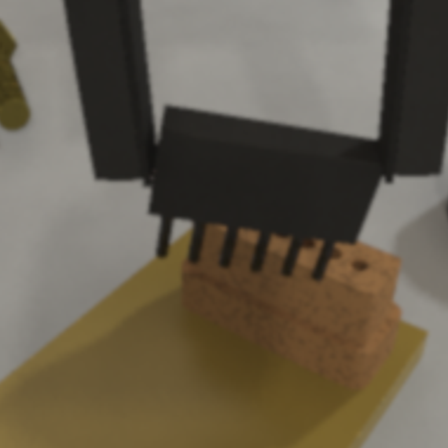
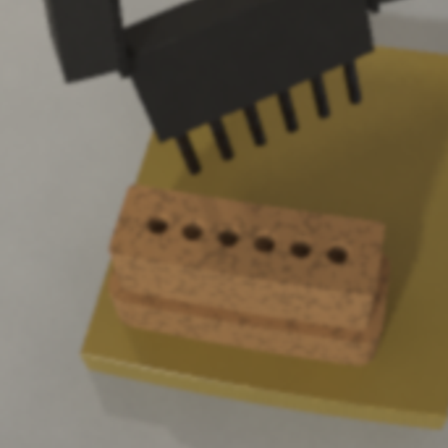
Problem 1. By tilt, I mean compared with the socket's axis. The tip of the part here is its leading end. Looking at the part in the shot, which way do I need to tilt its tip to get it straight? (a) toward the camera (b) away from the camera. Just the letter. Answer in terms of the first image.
a

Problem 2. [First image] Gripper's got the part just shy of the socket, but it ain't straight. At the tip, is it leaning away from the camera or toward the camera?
Away

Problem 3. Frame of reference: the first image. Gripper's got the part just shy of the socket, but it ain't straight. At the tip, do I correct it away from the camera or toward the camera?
Toward

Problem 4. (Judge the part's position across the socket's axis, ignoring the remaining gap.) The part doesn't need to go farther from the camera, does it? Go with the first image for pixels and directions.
Yes, it does.

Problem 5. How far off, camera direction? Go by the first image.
13.2 mm too close to the camera.

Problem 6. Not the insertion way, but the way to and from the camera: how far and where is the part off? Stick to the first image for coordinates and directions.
13.2 mm too close to the camera

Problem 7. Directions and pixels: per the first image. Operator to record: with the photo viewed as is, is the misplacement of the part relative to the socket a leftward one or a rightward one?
Leftward

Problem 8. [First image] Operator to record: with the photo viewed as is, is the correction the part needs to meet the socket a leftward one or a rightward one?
Rightward

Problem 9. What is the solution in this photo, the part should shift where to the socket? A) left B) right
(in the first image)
B

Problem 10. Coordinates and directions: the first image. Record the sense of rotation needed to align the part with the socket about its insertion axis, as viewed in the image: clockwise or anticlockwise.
clockwise

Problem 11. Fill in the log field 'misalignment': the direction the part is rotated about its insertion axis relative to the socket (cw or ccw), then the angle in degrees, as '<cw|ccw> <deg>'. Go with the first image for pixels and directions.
ccw 33

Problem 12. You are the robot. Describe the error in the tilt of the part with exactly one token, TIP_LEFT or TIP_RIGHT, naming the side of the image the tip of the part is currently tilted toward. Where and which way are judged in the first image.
TIP_LEFT

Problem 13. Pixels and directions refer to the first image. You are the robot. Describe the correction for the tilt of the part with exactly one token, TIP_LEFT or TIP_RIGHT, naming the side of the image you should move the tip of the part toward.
TIP_RIGHT
